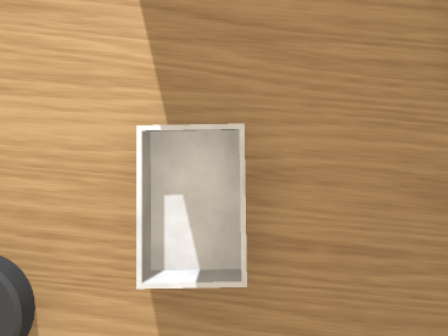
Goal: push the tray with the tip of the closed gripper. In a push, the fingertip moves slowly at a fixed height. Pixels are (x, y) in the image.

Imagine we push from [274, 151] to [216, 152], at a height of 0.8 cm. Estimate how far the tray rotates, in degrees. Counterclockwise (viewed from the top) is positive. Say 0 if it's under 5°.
19
